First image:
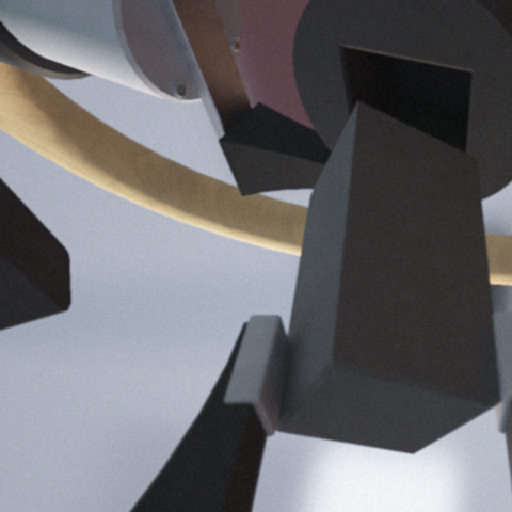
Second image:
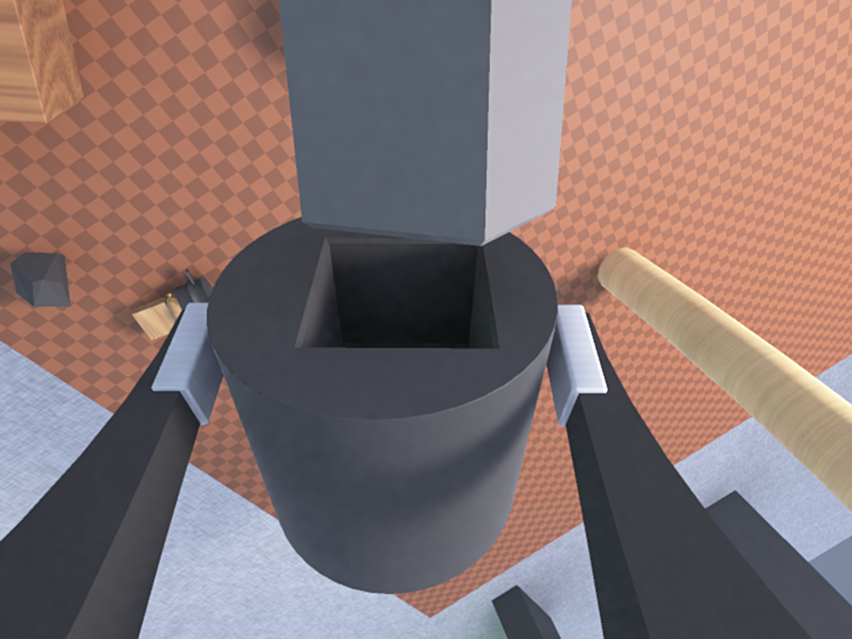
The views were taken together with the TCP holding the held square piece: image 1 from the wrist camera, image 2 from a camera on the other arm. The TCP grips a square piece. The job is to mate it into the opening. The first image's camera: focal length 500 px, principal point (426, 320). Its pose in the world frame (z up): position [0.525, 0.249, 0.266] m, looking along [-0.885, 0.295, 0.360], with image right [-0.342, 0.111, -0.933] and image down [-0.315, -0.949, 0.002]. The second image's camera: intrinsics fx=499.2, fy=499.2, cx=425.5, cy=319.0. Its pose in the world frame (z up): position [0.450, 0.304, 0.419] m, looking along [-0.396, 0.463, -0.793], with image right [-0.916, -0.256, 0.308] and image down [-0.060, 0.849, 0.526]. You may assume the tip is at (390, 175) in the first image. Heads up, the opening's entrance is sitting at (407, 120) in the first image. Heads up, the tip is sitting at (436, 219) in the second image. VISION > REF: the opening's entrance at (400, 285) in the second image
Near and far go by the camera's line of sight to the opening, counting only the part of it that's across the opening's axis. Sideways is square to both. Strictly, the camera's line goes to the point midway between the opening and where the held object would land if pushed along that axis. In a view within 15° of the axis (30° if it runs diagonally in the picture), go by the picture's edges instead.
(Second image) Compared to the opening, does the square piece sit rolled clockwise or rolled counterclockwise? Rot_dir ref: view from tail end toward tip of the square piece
Clockwise

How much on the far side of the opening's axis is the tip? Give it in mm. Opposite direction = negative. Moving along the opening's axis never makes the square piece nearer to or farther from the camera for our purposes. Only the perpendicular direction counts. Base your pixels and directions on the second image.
0.3

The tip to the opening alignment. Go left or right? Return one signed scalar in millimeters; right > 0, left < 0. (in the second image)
-7.5

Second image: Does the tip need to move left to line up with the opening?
Yes

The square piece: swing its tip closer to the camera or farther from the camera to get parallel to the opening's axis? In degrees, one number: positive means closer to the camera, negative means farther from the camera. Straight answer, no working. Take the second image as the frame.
-20

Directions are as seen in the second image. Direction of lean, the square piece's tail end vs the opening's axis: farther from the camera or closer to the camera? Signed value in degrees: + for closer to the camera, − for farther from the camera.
-20

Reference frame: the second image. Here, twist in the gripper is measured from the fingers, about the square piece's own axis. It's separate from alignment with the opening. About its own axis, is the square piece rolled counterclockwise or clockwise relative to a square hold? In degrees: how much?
Clockwise, 30 degrees

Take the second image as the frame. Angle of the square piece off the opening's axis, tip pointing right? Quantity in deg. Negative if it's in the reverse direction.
1

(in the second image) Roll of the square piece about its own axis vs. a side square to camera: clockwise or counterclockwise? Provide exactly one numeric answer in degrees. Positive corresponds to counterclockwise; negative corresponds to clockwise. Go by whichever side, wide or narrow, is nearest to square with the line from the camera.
-29
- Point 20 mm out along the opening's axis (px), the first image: (382, 163)
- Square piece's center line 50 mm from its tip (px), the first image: (385, 315)
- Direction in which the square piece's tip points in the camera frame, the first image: [-0.01, -0.84, 0.55]
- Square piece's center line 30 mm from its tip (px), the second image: (435, 50)
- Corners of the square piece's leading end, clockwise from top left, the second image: (311, 227), (408, 203), (548, 212), (480, 245)
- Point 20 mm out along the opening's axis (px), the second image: (398, 203)
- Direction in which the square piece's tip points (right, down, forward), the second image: [0.02, 0.93, 0.36]
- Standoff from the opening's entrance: 16.3 mm
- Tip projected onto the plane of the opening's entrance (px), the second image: (435, 284)
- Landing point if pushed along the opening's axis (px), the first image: (409, 141)
